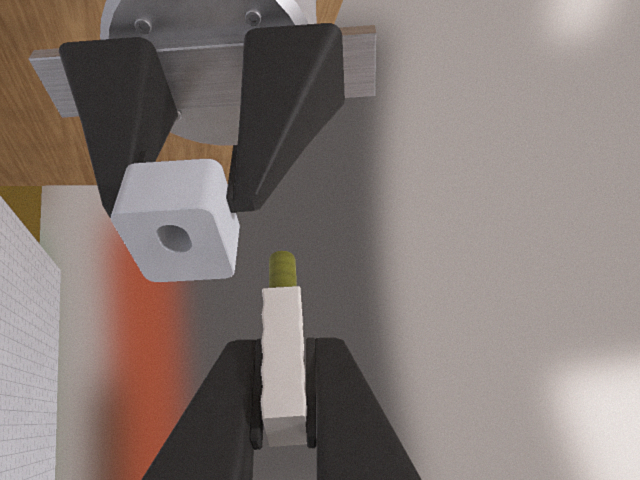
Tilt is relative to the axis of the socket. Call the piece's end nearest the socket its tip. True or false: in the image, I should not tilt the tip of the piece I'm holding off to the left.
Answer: True
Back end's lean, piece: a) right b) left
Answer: a
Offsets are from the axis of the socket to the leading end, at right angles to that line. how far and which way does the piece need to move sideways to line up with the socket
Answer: 25.7 mm left
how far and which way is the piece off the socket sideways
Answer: 25.7 mm right
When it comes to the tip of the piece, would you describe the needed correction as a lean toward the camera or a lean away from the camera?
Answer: Toward
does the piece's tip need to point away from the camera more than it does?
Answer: no
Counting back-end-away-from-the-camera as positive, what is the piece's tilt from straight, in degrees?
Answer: -2 degrees
